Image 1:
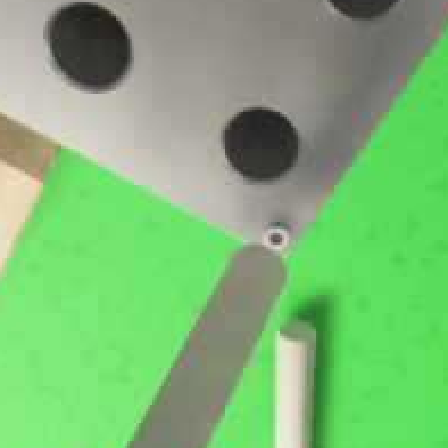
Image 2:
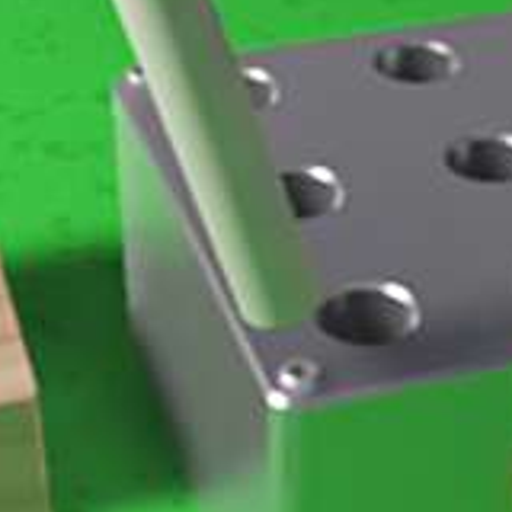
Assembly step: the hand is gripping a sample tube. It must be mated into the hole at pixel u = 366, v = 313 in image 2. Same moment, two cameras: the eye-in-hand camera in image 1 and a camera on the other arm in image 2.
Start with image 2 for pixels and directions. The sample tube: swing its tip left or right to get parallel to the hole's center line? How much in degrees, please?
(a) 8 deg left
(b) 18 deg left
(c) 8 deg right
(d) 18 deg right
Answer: b

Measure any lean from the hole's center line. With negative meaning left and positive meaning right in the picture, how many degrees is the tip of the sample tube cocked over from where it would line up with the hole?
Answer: 18°
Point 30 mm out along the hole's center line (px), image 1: (255, 225)
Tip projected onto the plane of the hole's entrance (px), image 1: (262, 235)
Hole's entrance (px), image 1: (261, 147)
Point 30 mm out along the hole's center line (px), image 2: (371, 143)

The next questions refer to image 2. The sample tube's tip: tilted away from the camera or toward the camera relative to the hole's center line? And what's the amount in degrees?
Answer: Toward, 5 deg

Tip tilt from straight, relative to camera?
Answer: 5° toward the camera.
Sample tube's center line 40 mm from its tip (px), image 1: (184, 414)
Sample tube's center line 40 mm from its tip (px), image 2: (186, 57)
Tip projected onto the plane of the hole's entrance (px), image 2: (284, 371)
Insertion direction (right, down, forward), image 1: [0.00, -0.67, 0.74]

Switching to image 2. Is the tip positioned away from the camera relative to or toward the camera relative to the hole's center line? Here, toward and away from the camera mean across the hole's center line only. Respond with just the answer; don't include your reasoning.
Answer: Toward

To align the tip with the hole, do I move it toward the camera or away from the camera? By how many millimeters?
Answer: Away, 14 mm
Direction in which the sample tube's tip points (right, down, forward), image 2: [0.29, 0.80, 0.52]
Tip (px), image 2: (284, 306)

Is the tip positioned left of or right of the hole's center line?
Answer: Left
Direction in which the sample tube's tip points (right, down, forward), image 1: [0.29, -0.74, 0.61]
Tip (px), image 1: (260, 266)

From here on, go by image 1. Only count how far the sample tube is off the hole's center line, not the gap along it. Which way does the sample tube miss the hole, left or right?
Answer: right

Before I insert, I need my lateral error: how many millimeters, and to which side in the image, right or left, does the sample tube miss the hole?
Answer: 2 mm, right
